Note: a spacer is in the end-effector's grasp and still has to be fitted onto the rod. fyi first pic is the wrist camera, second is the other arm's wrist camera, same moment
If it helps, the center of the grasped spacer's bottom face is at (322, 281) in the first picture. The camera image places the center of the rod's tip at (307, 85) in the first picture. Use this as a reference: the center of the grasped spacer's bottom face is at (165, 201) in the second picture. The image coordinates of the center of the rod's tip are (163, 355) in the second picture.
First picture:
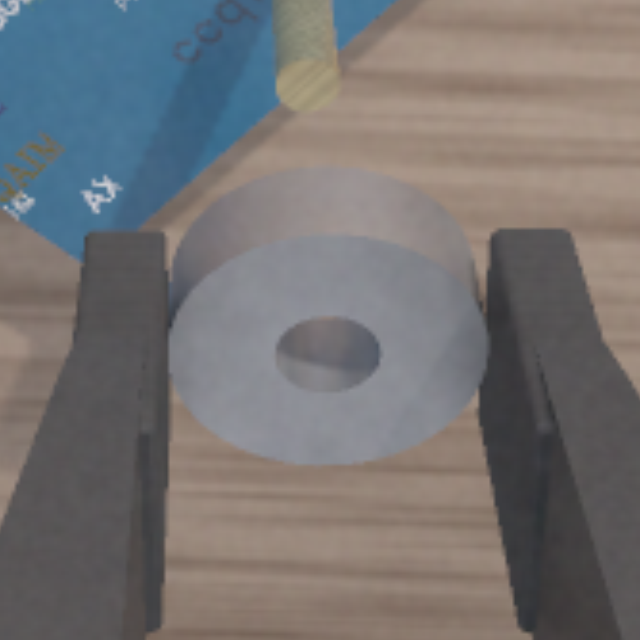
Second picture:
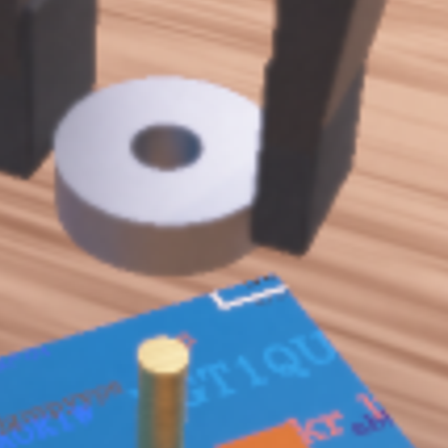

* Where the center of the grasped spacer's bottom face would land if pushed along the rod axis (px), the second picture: (160, 363)
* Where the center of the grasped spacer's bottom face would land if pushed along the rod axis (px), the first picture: (309, 98)
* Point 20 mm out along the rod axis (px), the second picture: (167, 231)
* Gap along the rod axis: 25.9 mm
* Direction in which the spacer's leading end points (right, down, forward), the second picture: [0.05, 0.80, 0.59]

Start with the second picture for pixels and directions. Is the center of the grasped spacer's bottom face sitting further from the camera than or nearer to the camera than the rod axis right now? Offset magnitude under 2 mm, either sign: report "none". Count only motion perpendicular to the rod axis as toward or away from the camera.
none
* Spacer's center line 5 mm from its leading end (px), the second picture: (166, 168)
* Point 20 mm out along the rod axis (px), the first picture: (317, 221)

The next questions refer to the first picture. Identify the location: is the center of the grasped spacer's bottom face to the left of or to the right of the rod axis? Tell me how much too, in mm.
0.0 mm
